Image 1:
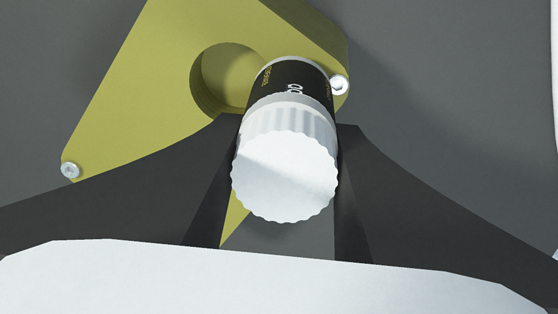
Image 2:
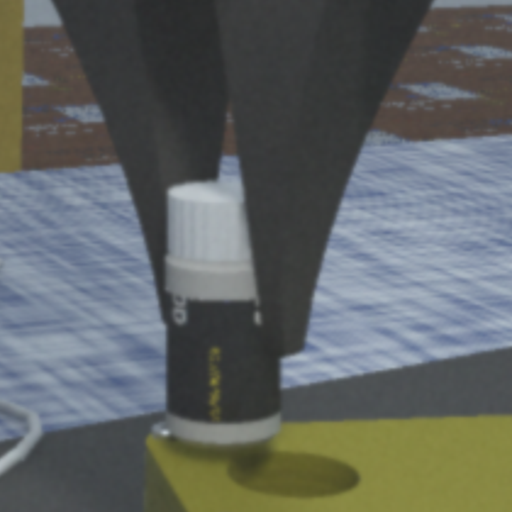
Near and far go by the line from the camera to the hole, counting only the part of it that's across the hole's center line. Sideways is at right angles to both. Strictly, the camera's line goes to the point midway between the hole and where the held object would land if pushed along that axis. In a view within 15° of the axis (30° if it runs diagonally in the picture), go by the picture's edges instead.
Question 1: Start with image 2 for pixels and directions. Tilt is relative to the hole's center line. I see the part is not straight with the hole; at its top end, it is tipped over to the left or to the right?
It is tipped to the left.
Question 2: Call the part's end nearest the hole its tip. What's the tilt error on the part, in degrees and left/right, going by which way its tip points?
2° right
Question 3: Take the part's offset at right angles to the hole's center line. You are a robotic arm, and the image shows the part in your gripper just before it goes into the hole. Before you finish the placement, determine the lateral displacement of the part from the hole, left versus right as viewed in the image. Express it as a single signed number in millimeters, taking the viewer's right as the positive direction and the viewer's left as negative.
-15 mm
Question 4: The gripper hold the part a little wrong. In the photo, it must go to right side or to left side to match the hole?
Right side
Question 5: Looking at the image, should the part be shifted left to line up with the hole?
No
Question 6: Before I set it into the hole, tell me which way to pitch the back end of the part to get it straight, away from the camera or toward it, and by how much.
Toward the camera by 2°
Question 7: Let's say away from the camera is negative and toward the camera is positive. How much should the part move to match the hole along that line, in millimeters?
+12 mm
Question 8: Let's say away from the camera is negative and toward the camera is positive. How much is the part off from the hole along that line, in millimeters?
-12 mm
